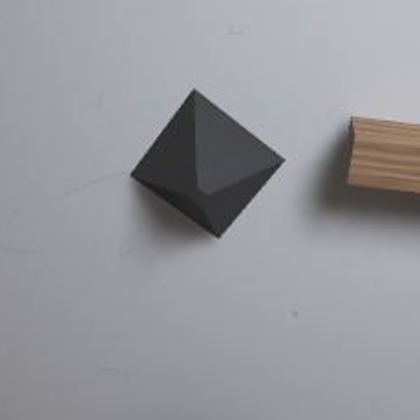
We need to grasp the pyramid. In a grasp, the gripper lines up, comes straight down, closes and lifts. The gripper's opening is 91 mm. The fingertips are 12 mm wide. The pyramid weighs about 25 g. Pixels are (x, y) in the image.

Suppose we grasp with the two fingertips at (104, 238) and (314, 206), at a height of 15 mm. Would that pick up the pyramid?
No
